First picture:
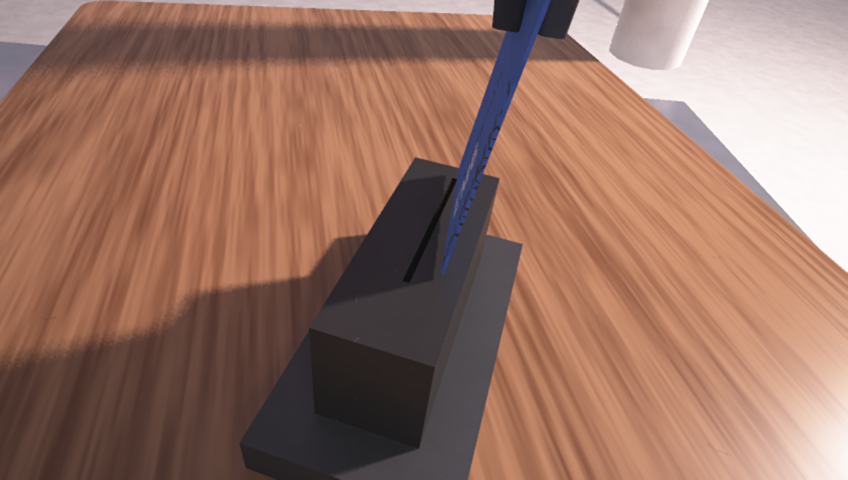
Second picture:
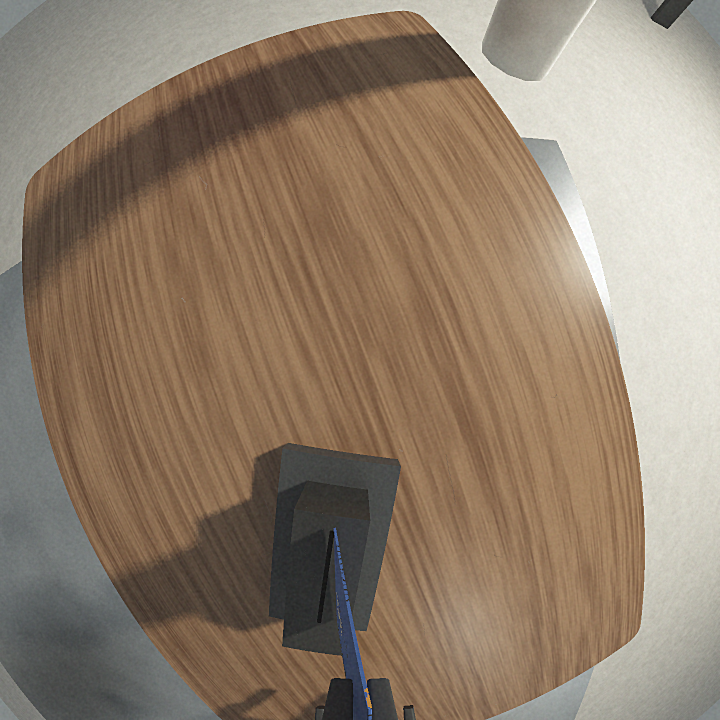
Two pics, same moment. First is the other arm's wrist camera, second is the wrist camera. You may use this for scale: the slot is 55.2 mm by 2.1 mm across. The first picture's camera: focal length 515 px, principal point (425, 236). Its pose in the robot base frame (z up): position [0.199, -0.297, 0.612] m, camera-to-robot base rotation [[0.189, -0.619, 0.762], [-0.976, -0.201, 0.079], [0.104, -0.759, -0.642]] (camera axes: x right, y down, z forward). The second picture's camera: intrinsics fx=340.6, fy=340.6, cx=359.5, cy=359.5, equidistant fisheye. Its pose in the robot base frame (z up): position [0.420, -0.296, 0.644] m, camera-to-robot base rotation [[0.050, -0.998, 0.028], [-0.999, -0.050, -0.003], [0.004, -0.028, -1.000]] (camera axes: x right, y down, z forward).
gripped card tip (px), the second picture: (336, 578)
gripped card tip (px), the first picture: (452, 213)
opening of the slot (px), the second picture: (324, 581)

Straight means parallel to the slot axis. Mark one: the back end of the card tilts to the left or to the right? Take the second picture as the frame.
right

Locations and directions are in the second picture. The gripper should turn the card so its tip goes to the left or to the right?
So the tip goes to the right.
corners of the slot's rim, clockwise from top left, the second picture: (329, 530), (334, 531), (321, 622), (316, 622)
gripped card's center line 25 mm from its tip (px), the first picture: (476, 147)

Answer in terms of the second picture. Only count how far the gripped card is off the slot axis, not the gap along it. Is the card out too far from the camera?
No

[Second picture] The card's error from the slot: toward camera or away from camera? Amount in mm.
Toward camera, 4 mm.
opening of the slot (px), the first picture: (433, 223)
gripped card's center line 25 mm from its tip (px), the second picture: (341, 615)
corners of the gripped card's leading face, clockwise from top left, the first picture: (459, 167), (461, 168), (444, 270), (441, 270)

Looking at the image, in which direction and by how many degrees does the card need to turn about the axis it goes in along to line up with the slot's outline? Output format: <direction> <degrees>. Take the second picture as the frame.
clockwise 8.5
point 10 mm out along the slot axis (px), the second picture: (322, 594)

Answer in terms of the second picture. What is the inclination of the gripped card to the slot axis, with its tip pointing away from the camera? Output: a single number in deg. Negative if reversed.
-0.8
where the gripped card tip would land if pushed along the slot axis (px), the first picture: (451, 219)
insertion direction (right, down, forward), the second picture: [0.00, 0.03, 1.00]
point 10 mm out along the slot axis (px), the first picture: (437, 197)
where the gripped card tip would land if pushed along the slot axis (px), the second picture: (336, 575)

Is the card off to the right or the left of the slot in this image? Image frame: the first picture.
The right
